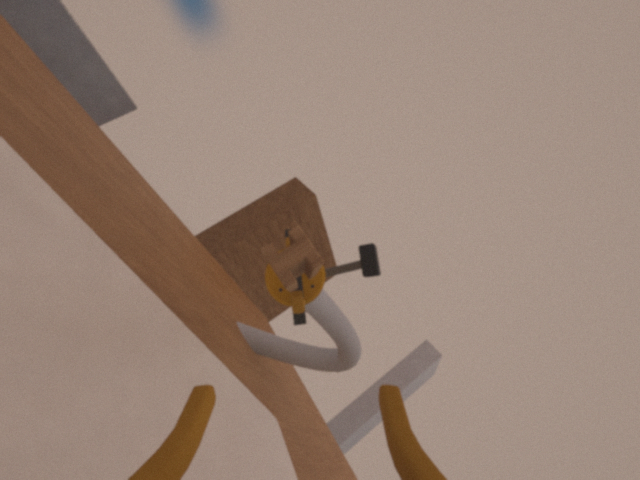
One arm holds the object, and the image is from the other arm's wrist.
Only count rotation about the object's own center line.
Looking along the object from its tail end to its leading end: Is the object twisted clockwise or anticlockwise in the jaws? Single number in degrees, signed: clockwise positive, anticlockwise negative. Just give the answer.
28
